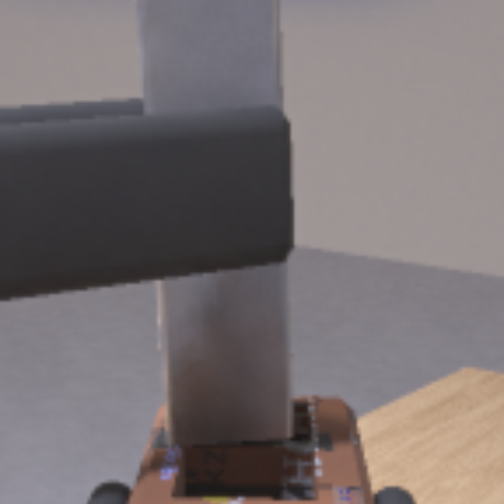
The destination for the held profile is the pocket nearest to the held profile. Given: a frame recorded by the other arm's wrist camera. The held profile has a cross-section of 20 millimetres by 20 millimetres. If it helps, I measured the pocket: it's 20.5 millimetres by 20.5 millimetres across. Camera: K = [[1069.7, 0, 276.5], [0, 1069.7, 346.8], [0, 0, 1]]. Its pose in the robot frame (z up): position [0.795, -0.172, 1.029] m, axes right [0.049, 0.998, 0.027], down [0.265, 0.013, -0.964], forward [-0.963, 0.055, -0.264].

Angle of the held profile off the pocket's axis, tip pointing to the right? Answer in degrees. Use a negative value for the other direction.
3
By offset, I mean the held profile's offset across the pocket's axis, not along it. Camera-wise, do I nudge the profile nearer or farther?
farther
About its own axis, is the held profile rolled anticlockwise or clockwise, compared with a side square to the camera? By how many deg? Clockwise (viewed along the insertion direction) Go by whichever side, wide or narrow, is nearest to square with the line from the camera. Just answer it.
2° anticlockwise
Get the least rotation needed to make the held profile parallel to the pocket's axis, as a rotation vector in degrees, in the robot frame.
[-3, -2, 0]
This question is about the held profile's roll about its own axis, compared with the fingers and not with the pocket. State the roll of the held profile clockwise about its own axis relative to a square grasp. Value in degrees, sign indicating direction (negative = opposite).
19
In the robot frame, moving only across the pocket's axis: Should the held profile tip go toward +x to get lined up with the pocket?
no
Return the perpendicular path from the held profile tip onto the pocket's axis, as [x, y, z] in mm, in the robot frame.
[-3.8, 3.9, 0.0]
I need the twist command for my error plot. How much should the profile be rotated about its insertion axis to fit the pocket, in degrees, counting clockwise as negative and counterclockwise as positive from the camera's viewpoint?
-6°
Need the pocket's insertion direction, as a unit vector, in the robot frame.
[0.00, 0.01, -1.00]
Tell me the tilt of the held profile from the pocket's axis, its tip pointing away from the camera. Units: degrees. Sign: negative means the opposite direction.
2
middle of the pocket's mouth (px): (250,418)
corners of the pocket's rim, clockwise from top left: (194,398), (309,401), (313,441), (184,438)
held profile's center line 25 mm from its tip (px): (219,271)
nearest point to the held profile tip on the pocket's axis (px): (250,412)
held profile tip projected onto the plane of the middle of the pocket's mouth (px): (227,426)
